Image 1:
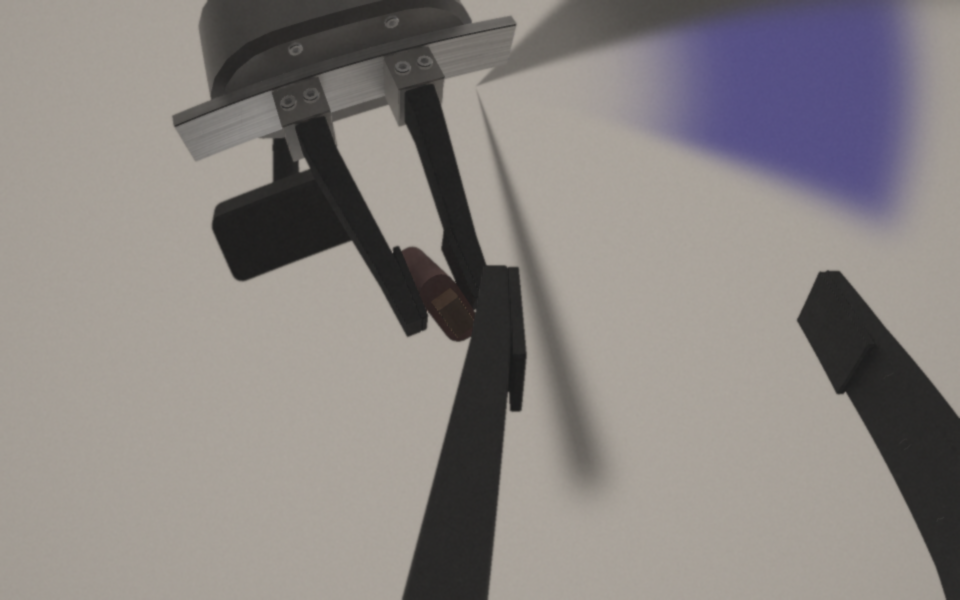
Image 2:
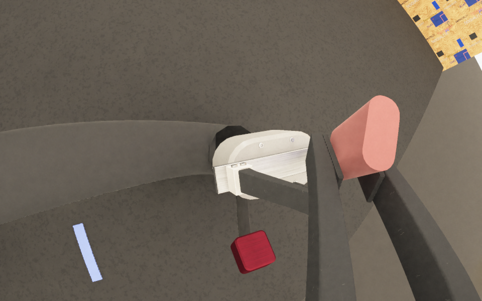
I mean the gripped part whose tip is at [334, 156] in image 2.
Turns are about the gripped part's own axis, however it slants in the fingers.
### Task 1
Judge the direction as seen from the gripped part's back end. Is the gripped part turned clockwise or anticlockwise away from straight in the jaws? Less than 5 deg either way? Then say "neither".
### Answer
clockwise
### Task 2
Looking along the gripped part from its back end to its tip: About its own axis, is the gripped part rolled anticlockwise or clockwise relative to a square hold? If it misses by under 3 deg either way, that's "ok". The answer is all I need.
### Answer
clockwise
